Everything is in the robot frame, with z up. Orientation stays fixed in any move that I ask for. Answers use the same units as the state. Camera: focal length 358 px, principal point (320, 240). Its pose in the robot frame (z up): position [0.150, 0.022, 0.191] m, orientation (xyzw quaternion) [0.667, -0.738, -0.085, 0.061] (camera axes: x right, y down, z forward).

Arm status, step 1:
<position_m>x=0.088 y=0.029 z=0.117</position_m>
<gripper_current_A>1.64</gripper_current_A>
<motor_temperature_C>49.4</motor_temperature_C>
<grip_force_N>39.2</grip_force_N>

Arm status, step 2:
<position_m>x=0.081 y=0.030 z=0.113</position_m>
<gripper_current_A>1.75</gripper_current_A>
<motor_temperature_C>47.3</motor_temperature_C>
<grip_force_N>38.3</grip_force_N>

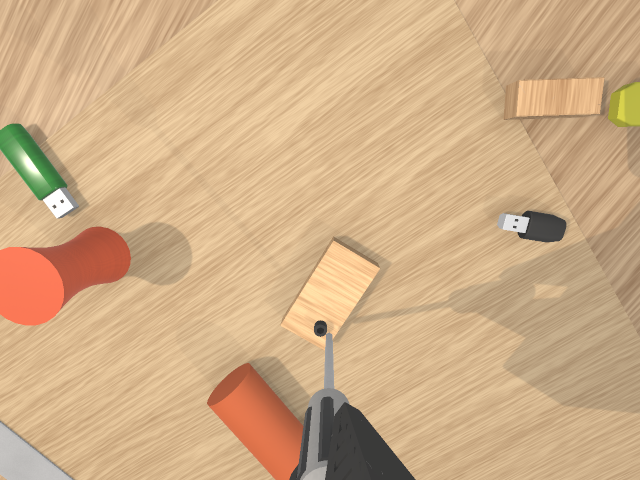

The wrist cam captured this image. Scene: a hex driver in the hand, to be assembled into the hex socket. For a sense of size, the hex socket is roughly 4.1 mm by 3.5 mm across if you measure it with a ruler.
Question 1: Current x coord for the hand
0.081
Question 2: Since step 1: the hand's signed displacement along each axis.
x=-0.007 y=0.001 z=-0.004
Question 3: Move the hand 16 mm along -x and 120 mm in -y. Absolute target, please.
x=0.065 y=-0.090 z=0.113
